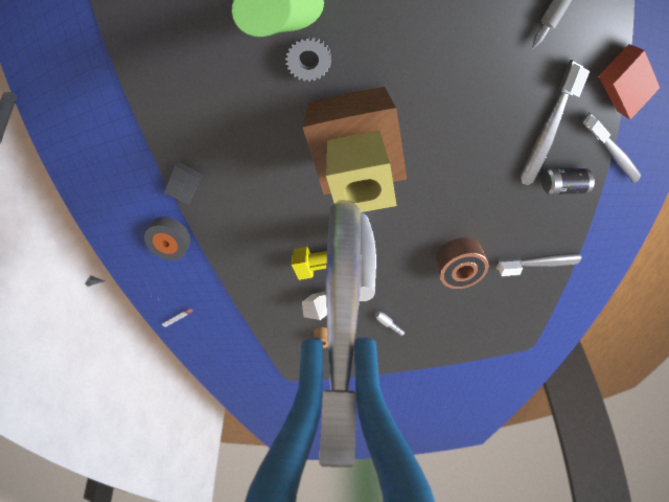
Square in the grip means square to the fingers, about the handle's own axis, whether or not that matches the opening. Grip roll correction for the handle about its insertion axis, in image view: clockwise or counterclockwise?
counterclockwise

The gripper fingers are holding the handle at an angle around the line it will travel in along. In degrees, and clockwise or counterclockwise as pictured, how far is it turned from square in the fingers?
5 degrees, clockwise

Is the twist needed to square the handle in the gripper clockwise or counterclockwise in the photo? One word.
counterclockwise

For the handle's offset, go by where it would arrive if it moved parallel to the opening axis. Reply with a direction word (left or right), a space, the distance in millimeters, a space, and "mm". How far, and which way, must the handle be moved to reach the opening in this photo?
right 8.5 mm

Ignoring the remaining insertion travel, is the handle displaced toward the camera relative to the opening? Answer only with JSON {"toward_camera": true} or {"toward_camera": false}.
{"toward_camera": false}

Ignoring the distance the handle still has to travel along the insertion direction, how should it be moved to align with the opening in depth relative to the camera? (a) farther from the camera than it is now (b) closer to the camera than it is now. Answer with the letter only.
b

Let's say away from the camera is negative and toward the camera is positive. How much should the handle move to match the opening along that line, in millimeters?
+1.1 mm

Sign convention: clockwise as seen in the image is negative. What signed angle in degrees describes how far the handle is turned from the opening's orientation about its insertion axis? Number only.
-18

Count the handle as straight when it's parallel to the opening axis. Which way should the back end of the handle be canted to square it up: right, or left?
It should be canted right.

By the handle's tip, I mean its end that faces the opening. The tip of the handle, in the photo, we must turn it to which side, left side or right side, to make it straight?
left

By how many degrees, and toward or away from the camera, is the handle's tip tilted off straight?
13 degrees, toward the camera.
